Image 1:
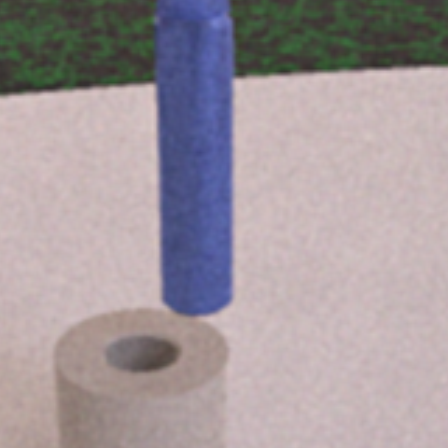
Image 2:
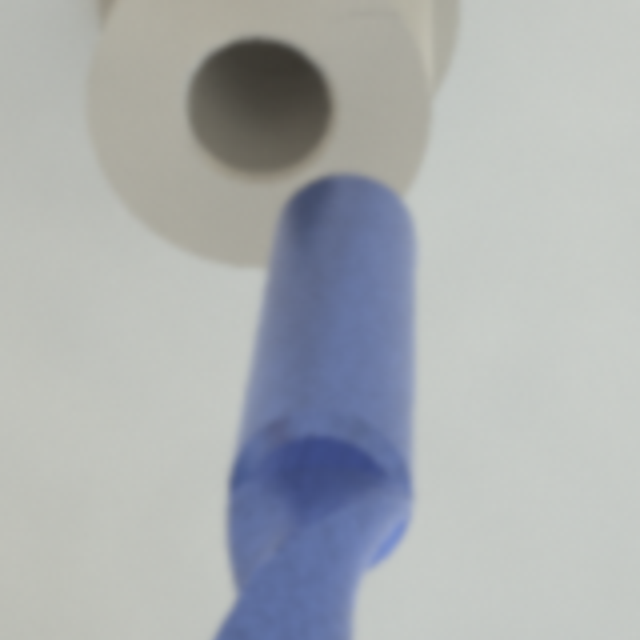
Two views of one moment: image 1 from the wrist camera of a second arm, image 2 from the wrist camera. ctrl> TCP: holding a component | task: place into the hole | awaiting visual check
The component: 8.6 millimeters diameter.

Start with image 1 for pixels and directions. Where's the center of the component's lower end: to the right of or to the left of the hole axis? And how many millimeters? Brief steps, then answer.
Leading end at [197, 304], hole at [141, 350]
Gap along the axis ≈ 8.5 mm
Pushed straight in, it lands at [196, 365]
Its miss has a component of 55.3 px right
Scale that way ≈ 8.1 px/mm
Offset = 55.3 / 8.1 = 6.8 mm
Answer: 6.8 mm right
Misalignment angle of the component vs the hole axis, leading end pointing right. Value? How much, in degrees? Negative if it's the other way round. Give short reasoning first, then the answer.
Leading end at [197, 304]
30 mm back along its center line: [194, 57]
If it were straight, that would be at [197, 61]
The difference has a component of 2.9 px left
At about 9.14 px/mm, that's 2.9 / 9.14 = 0.3 mm
Its tail end leans asin(0.3 / 30) = 1° that way, so its leading end points right
Answer: 1
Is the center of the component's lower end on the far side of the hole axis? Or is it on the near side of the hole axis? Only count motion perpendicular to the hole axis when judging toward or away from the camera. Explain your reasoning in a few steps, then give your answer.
Image 1: leading end at [197, 304], hole at [141, 350]
Image 2: leading end at [345, 236], hole at [258, 108]
Let g be the gap along the axis, d the offset away from image 1's camera, and s the offset to the right in image 1
s ≈ 6.8 mm
In image 1 it looks 5.4 mm out along the axis: 0.86 g + 0.51 d - 0.01 s = 5.4
In image 2 it looks 6.5 mm out along the axis: 0.36 g - 0.93 d + 0.03 s = 6.5
Solving: g = 8.4 mm, d = -3.5 mm
Answer: Near side
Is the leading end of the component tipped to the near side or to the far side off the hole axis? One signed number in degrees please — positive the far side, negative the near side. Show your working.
Leading end at [197, 304]
30 mm back along its center line: [194, 57]
If it were straight, that would be at [197, 61]
The difference has a component of 4.1 px to the far side
At about 2.68 px/mm, that's 4.1 / 2.68 = 1.5 mm
Its tail end leans asin(1.5 / 30) = 3° that way, so its leading end points to the near side
Answer: -3
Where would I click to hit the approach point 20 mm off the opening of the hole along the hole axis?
[138, 203]
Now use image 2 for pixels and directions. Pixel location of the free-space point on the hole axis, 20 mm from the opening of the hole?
[232, 235]
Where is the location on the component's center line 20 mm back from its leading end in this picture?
[332, 371]
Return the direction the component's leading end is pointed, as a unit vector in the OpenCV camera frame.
[0.04, -0.22, 0.97]
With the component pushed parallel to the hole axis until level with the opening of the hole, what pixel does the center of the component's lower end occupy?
[350, 182]
